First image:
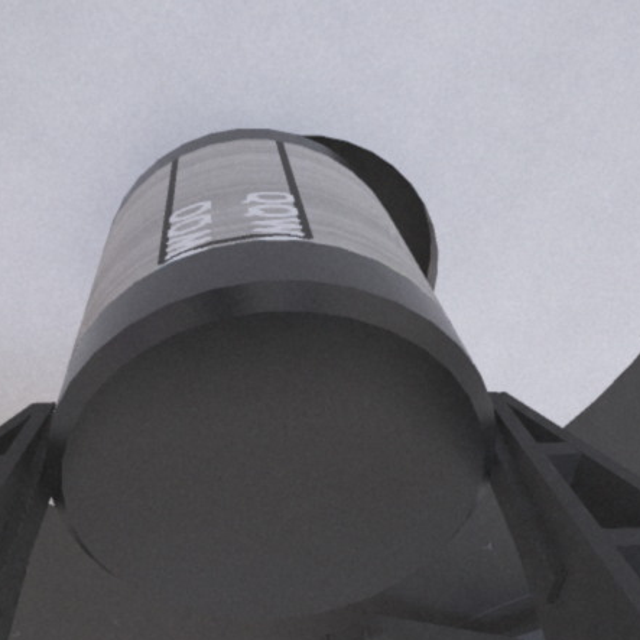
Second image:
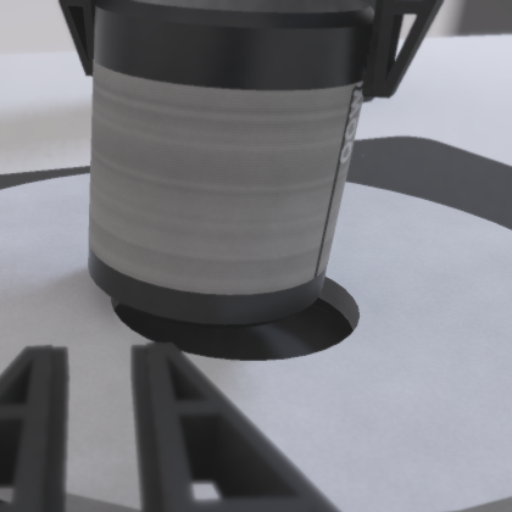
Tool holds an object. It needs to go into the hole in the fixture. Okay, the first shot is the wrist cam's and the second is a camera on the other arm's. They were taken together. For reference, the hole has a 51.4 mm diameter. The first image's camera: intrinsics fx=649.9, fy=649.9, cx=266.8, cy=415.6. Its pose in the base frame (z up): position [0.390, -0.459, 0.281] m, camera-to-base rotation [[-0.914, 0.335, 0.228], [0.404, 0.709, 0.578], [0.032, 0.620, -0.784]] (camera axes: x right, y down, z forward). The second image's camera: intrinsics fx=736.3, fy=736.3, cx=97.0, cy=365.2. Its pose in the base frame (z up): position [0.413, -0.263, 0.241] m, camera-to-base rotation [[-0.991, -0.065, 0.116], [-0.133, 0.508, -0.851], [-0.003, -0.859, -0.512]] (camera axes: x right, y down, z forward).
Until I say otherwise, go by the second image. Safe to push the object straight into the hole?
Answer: No. Tilt the object's back end 2.2° left, pivoting on its leading end. Shift the object 7 mm right and 6 mm closer to the camera. Then push it straight in.
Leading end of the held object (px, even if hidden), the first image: (251, 274)
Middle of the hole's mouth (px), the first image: (296, 282)
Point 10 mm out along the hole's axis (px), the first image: (300, 309)
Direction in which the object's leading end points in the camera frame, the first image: [-0.07, -0.62, 0.79]
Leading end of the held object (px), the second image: (202, 277)
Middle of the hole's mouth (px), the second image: (232, 299)
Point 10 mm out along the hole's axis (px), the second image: (237, 254)
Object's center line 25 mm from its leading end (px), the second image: (216, 163)
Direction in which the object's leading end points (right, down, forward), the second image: [-0.03, 0.85, 0.53]
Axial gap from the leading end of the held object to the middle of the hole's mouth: 2 mm
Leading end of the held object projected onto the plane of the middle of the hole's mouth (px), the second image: (201, 286)
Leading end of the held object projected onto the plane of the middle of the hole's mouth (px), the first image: (250, 269)
